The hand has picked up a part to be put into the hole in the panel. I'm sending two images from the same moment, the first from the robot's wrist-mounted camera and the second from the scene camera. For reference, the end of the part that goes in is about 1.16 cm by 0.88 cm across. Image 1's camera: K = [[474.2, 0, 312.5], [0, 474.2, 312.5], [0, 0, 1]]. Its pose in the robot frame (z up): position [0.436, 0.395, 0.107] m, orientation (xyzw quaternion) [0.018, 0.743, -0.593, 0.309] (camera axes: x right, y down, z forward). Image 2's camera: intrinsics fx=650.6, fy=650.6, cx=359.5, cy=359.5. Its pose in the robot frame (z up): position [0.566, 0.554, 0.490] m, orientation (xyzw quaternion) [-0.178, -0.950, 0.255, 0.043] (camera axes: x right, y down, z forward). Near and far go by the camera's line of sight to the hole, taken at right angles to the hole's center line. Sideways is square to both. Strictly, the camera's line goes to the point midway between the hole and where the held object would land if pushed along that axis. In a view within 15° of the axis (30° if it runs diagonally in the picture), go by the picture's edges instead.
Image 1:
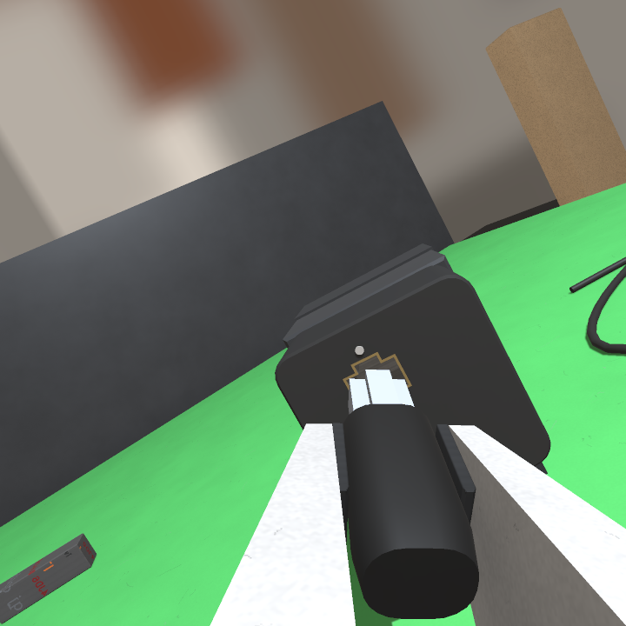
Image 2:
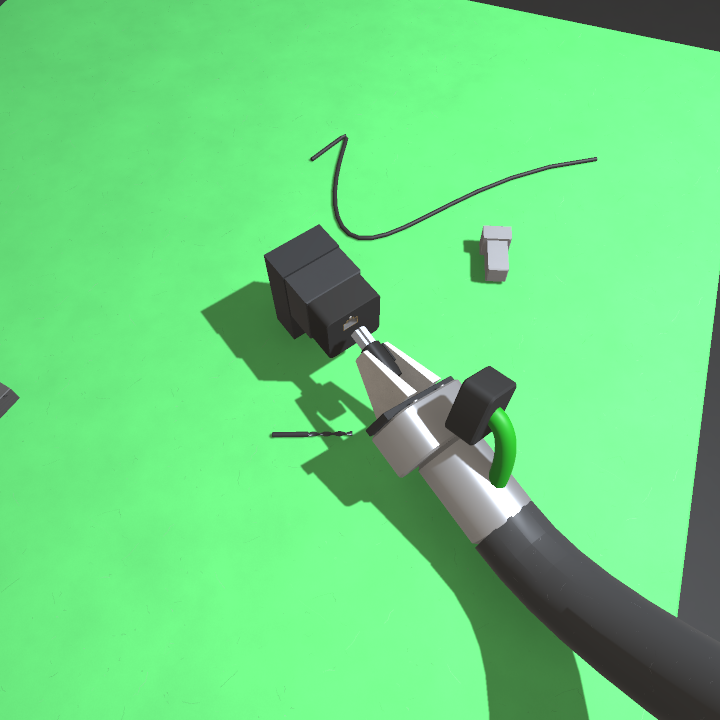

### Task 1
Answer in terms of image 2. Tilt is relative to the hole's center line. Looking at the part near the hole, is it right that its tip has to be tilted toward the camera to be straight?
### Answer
No
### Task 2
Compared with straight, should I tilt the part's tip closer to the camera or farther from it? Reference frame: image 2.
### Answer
Farther from the camera.
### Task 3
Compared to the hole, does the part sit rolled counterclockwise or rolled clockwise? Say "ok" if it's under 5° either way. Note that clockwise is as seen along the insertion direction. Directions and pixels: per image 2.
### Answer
clockwise
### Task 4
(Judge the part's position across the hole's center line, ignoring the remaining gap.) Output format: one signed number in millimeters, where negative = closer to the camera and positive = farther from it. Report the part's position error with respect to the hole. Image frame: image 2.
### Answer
-1
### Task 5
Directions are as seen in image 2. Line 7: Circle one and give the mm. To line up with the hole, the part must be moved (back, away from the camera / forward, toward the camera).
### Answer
Back, away from the camera, 1 mm
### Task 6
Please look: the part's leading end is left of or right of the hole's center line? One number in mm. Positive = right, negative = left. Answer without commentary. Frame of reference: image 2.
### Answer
0
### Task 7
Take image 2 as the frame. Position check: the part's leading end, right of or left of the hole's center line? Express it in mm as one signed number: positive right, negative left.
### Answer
0
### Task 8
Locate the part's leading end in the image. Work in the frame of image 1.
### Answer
[375, 392]
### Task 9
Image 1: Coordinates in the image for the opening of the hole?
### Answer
[377, 382]
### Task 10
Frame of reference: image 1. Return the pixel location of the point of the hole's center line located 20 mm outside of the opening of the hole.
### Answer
[379, 416]
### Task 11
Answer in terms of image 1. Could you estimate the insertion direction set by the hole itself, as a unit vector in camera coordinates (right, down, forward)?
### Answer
[0.11, -0.18, 0.98]
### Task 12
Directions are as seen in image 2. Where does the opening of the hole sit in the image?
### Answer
[350, 323]
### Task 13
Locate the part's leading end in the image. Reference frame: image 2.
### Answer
[357, 330]
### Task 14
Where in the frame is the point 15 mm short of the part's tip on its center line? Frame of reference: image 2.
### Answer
[369, 346]
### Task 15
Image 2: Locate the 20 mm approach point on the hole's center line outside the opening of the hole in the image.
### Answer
[366, 341]
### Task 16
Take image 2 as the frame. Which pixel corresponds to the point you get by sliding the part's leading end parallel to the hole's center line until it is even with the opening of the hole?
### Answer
[350, 322]
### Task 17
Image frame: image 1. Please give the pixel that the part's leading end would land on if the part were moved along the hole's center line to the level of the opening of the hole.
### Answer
[375, 378]
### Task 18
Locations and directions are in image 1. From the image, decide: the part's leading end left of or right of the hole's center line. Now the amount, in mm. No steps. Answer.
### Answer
0 mm
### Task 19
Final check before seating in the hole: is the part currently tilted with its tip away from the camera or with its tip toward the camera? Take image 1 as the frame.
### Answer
It is tilted with its tip 11° toward the camera.
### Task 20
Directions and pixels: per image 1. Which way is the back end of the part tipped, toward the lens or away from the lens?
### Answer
Away from the lens
